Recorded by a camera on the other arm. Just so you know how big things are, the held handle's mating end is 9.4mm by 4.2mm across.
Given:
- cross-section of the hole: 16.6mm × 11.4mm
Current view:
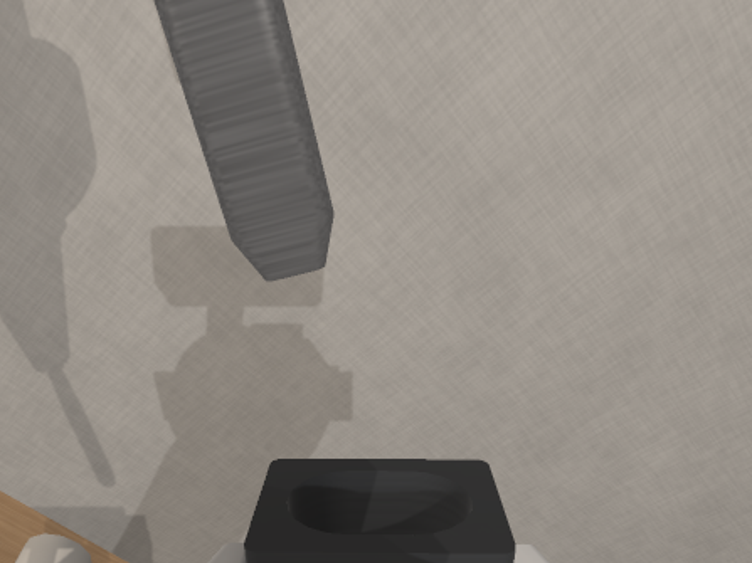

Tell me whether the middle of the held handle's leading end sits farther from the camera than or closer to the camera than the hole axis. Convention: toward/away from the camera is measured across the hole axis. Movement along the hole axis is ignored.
farther
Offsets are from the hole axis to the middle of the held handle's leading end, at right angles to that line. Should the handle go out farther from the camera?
No
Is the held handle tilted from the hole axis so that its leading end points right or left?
right
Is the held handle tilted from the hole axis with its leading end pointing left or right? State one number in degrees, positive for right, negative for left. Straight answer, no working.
13
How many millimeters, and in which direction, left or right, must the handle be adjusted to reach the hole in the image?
7.0 mm, right
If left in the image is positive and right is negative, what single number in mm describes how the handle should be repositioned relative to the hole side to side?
-7.0 mm
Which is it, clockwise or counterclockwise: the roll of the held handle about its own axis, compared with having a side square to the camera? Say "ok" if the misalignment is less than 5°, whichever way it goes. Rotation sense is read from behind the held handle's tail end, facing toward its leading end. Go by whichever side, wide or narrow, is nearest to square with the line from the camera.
clockwise
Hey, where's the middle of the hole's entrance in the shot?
(379, 500)
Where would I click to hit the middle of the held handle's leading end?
(295, 273)
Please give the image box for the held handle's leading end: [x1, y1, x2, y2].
[266, 264, 325, 281]
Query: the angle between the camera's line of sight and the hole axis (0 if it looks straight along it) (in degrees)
60°
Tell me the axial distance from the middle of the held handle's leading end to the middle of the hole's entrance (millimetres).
17.5 mm
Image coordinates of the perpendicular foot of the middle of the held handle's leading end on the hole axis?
(381, 300)
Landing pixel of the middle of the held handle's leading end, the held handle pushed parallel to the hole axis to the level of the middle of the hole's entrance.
(305, 447)
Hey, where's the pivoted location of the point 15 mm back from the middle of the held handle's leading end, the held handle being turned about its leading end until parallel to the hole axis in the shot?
(284, 74)
